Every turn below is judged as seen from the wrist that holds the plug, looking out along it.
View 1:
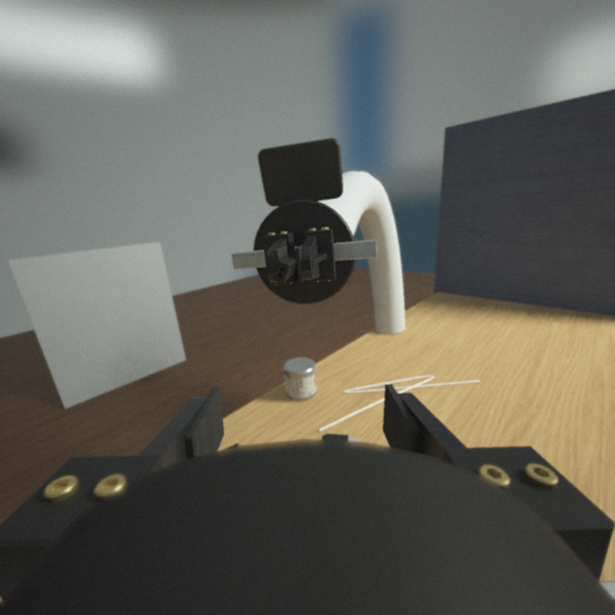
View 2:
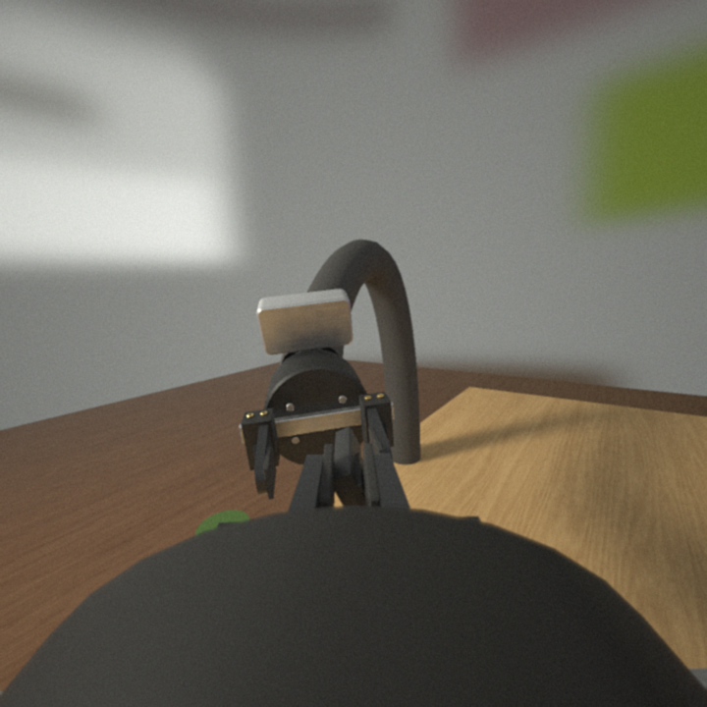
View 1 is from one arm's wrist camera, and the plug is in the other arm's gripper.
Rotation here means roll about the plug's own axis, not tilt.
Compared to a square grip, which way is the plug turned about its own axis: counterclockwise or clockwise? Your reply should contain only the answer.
Counterclockwise

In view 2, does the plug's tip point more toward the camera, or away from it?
Away
